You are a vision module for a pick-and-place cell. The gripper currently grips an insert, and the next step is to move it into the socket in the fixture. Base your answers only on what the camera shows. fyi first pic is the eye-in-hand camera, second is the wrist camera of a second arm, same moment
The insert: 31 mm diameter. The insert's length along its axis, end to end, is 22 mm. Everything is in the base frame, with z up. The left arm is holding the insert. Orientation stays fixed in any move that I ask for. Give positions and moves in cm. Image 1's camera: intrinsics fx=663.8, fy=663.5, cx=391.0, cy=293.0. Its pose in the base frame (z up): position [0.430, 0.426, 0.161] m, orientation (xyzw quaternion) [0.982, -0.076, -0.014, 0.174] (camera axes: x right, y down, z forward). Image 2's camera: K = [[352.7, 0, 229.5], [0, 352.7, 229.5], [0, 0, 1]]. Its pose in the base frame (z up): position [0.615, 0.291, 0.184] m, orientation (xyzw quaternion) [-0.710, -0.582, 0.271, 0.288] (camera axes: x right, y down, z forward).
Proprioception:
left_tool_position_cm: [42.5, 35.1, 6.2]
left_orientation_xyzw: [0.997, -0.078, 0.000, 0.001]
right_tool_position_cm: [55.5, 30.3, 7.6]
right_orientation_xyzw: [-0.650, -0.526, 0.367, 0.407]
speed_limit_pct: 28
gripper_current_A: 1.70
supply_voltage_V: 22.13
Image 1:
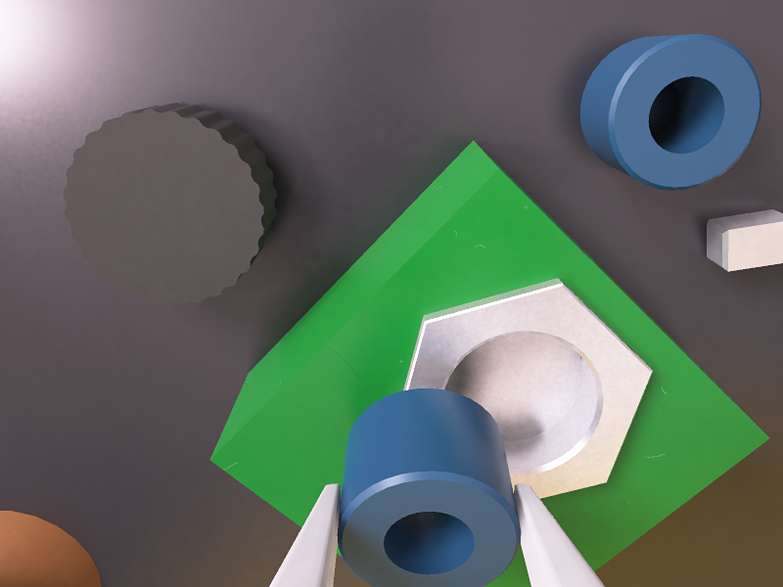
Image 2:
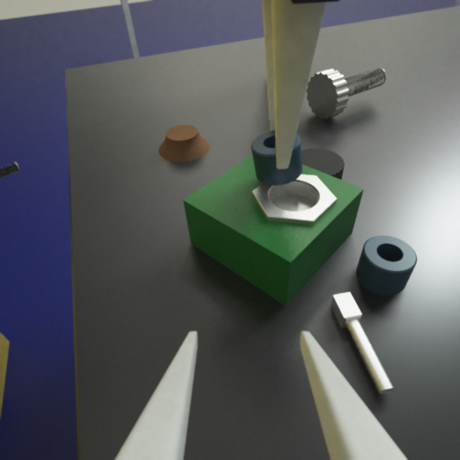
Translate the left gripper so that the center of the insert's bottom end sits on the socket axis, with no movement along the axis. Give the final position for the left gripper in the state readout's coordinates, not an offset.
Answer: [44.5, 35.5, 6.2]
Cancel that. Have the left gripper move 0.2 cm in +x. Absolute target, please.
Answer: [42.7, 35.1, 6.2]
